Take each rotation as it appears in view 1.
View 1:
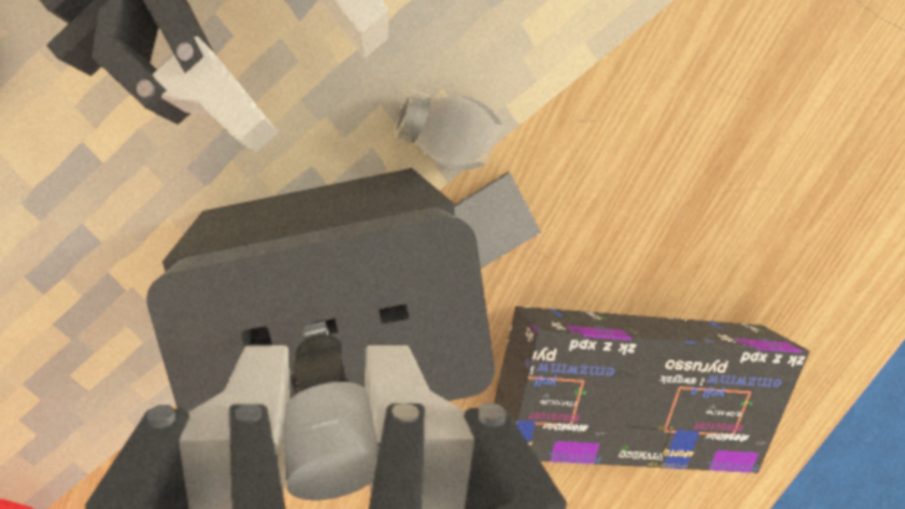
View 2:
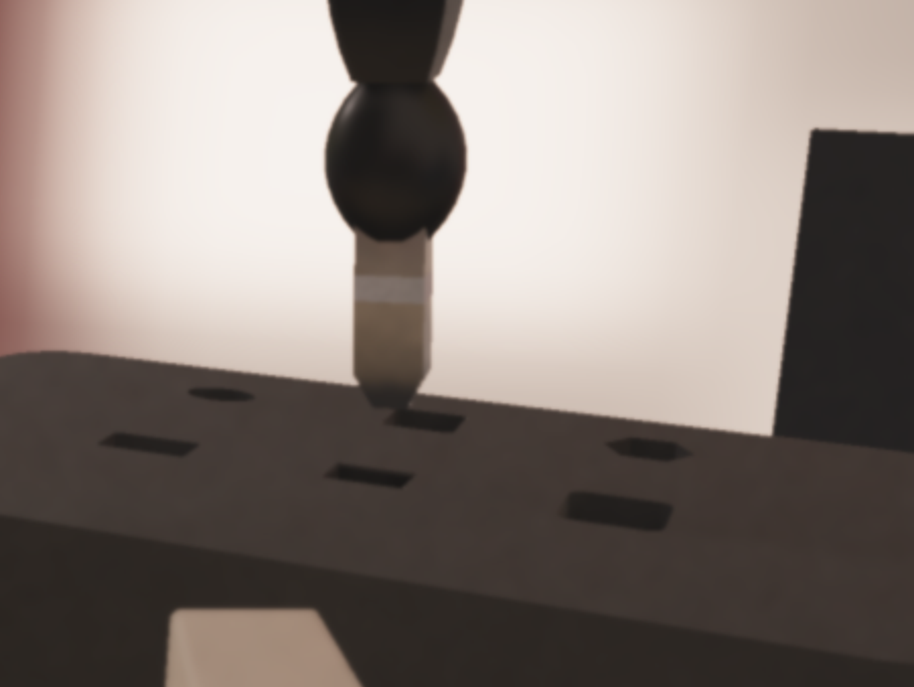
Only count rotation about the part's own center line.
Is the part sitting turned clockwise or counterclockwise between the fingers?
counterclockwise
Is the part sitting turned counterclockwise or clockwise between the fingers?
counterclockwise
